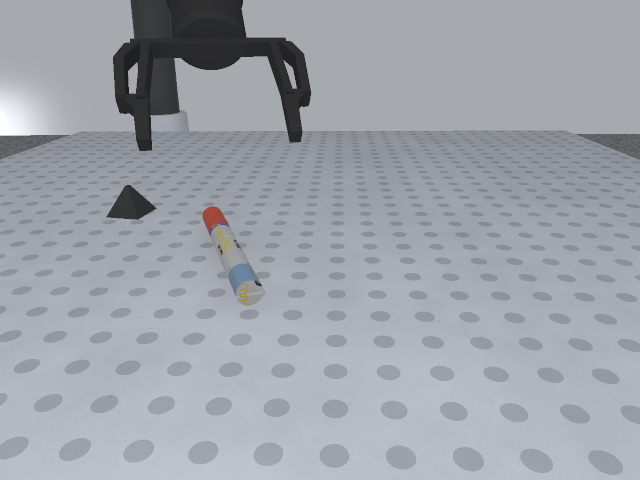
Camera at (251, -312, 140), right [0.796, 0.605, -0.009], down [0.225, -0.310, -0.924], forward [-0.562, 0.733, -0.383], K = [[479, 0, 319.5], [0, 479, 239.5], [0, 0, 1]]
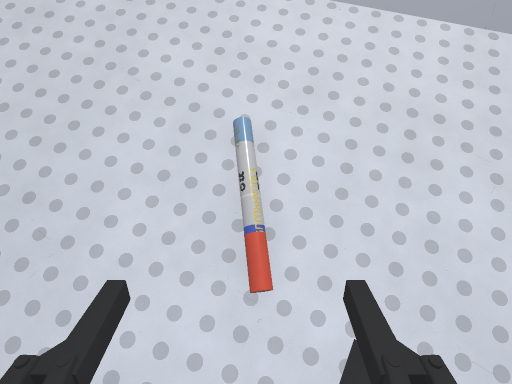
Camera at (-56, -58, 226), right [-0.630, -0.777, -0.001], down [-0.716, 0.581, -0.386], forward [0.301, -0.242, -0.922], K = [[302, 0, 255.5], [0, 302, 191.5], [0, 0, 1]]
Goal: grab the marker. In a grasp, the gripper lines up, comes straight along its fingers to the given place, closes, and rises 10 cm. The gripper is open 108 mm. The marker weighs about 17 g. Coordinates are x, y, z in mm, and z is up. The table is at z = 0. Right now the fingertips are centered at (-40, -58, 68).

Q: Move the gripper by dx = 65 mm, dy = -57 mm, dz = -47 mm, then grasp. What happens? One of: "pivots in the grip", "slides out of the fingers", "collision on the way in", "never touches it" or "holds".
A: slides out of the fingers
